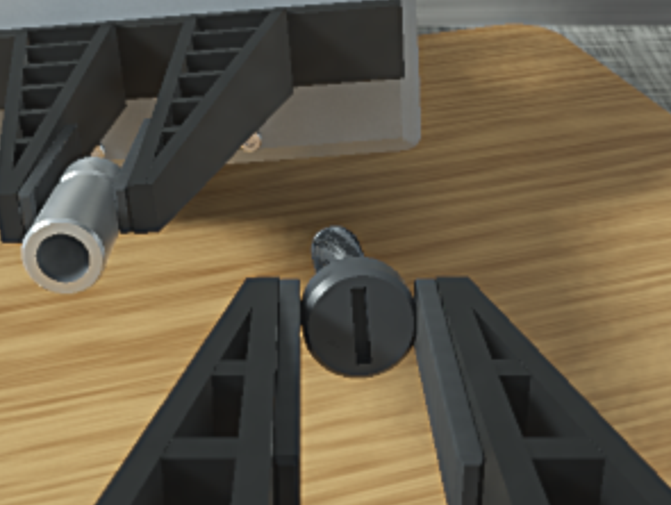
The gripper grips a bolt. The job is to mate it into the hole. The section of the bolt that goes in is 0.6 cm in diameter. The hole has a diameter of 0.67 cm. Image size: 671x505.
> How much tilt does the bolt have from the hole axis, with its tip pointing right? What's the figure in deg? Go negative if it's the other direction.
-2

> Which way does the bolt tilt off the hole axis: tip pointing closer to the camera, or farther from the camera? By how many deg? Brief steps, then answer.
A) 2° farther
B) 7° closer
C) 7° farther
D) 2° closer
If it were straight, the bolt would be seen about 25° from end-on
It's seen about 18° from end-on
Its rear end leans 25 - 18 = 7° closer to the camera, so its tip points farther from the camera
So: C

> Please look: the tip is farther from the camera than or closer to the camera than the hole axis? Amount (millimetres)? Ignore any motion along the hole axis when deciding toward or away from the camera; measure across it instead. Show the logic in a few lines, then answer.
Tip at [334, 248], hole at [63, 258]
Gap along the axis ≈ 1.9 mm
Pushed straight in, it lands at [334, 242]
Its miss has a component of 72.1 px closer to the camera
Scale that way ≈ 7.45 px/mm
Offset = 72.1 / 7.45 = 9.7 mm
So: closer, 9.7 mm

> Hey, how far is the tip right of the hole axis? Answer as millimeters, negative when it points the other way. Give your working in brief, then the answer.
Tip at [334, 248], hole at [63, 258]
Gap along the axis ≈ 1.9 mm
Pushed straight in, it lands at [334, 242]
Its miss has a component of 261.8 px right
Scale that way ≈ 8.24 px/mm
Offset = 261.8 / 8.24 = 31.8 mm
So: 31.8

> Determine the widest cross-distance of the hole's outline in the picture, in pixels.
55 px

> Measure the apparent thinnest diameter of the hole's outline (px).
48 px

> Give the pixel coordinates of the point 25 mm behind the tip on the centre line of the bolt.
[360, 325]

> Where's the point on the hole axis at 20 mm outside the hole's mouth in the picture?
[22, 339]

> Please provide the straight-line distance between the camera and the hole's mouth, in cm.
12.9 cm

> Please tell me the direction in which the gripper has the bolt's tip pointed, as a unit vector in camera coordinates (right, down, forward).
[-0.05, -0.24, 0.97]
